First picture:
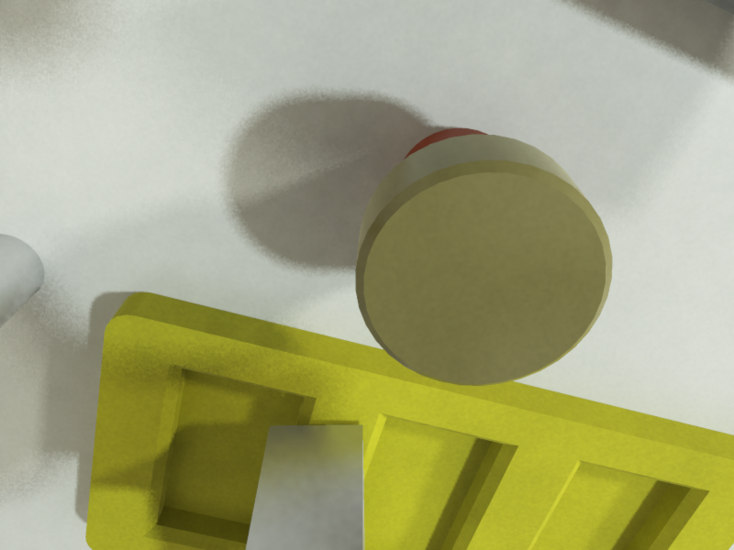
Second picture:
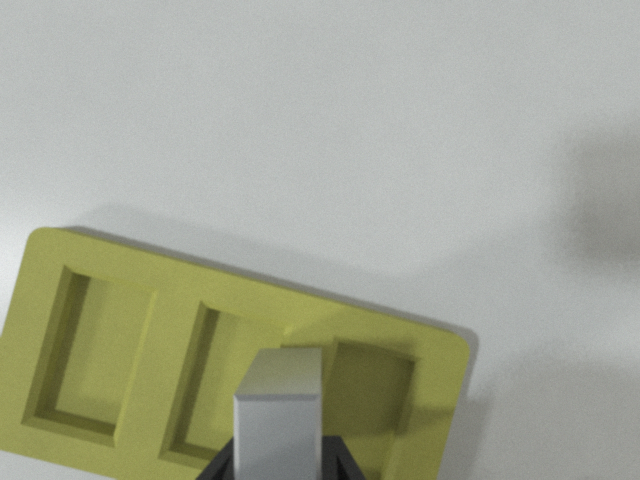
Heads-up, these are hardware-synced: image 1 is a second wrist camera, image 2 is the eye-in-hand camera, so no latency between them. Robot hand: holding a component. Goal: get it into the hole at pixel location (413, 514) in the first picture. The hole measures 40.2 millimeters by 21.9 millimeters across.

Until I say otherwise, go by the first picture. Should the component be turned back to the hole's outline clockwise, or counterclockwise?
clockwise
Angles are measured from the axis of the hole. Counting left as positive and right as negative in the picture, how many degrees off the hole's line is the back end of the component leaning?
-2°
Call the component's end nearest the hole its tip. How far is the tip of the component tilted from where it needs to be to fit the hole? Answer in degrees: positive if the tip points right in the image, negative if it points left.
-2°
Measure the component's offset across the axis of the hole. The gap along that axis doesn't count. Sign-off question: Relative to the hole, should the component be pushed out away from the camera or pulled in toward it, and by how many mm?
Out away from the camera, 5 mm
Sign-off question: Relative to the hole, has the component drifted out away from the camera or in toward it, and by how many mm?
In toward the camera, 5 mm
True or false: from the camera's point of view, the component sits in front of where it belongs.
True
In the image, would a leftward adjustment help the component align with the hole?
No
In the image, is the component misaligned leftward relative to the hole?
Yes
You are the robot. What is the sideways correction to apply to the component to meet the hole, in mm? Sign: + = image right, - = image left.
+18 mm
